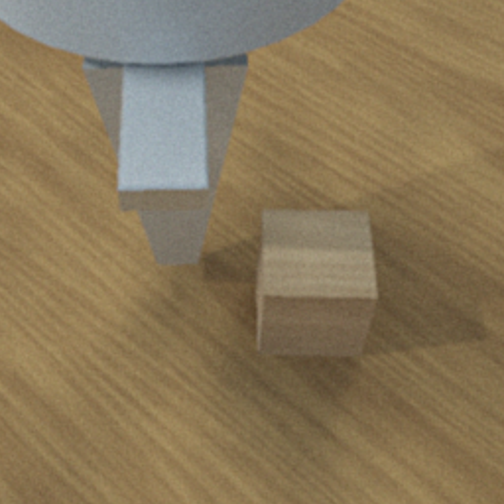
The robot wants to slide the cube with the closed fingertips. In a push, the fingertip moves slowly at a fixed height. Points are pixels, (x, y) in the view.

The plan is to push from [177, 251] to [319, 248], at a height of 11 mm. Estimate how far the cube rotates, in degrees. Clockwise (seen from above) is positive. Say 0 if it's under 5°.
43
